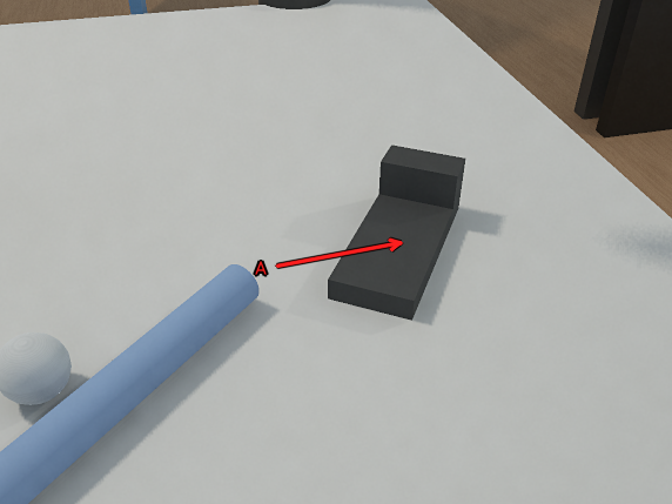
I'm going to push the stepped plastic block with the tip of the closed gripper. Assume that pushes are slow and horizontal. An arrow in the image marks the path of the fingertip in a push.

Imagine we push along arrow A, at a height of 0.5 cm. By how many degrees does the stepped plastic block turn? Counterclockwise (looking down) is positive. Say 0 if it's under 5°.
34
